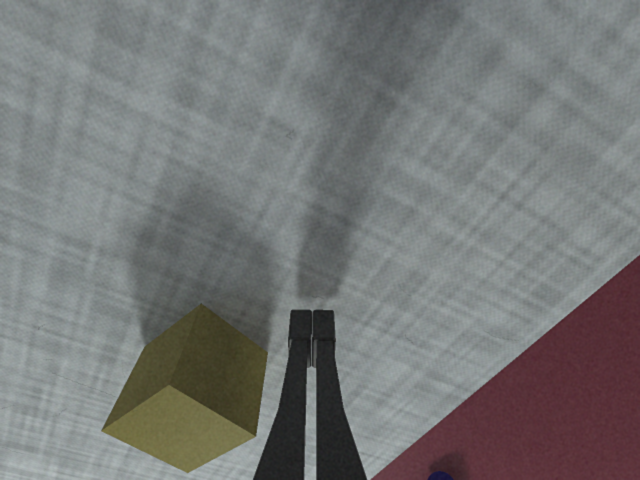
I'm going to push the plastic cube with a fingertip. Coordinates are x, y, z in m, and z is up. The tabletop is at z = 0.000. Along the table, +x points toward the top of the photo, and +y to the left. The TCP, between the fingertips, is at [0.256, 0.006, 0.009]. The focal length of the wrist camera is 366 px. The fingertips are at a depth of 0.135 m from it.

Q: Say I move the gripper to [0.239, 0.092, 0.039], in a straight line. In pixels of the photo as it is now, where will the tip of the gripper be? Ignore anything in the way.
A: [45, 430]

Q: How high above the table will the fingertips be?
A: 0.039 m

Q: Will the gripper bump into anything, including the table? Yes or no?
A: Yes

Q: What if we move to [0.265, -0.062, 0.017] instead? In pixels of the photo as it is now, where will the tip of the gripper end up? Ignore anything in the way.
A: [513, 318]

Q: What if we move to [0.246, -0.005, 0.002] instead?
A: [340, 329]

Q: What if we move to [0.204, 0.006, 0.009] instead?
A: [313, 409]

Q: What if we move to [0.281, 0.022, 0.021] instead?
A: [258, 292]

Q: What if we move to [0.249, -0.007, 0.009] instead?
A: [345, 336]

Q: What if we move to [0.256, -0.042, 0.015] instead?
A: [447, 335]
